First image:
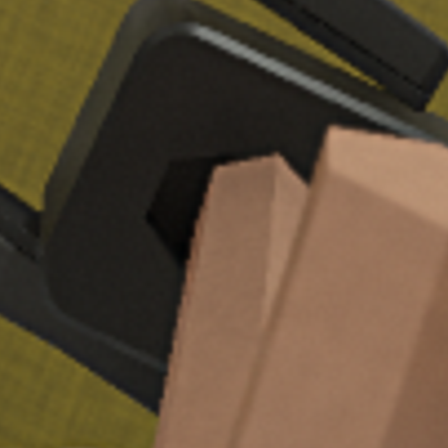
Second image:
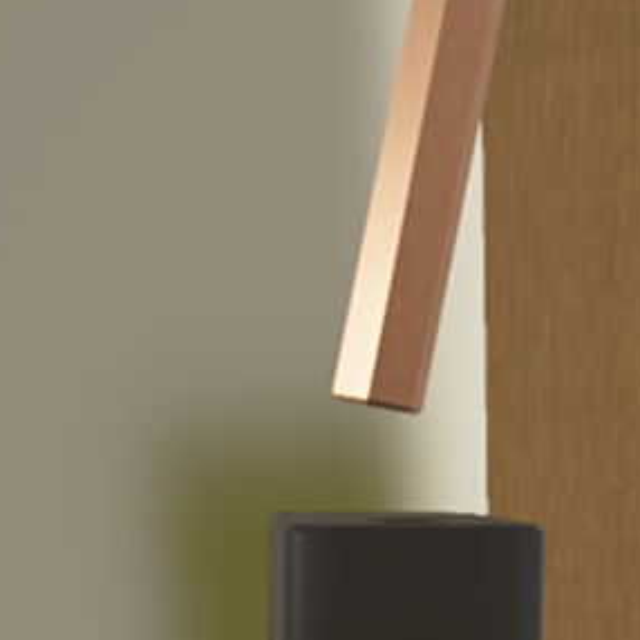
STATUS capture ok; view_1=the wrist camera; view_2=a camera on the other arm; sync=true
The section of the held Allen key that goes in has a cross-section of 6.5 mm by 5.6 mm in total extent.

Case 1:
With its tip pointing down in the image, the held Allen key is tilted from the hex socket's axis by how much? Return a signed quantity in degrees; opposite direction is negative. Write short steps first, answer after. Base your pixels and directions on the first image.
Tip at (259, 212)
20 mm back along its center line: (242, 363)
If it were straight, that would be at (297, 295)
The difference has a component of 70.1 px down in the image
At about 24.43 px/mm, that's 70.1 / 24.43 = 2.9 mm
Its rear end leans asin(2.9 / 20) = 8° that way, so its tip points up in the image
Final answer: -8
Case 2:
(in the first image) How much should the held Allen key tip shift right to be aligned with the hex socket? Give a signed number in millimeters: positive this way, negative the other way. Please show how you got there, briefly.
Tip at (259, 212), hex socket at (206, 212)
Gap along the axis ≈ 7.9 mm
Pushed straight in, it lands at (247, 187)
Its miss has a component of 40.8 px right
Scale that way ≈ 18.53 px/mm
Offset = 40.8 / 18.53 = 2.2 mm
Final answer: -2.2
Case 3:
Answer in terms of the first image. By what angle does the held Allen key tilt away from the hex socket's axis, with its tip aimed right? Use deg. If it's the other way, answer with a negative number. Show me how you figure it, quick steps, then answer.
Tip at (259, 212)
20 mm back along its center line: (242, 363)
If it were straight, that would be at (297, 295)
The difference has a component of 54.9 px left
At about 23.75 px/mm, that's 54.9 / 23.75 = 2.3 mm
Its rear end leans asin(2.3 / 20) = 7° that way, so its tip points right
Final answer: +7
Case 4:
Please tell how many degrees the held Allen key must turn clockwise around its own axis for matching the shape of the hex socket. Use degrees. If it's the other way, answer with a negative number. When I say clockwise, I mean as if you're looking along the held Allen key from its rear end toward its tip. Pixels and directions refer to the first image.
+8
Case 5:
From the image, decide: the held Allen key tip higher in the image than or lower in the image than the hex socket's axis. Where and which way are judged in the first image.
higher
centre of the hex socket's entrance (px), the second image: (409, 520)
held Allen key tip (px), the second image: (377, 407)
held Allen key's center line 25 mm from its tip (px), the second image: (447, 56)
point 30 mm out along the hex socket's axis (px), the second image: (414, 88)
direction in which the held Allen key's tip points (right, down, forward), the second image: [-0.20, 0.98, 0.01]
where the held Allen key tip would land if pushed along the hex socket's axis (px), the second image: (376, 519)
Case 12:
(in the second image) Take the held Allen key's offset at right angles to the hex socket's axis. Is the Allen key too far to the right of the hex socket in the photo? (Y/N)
N
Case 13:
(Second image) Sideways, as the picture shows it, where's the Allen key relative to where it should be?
Too far left
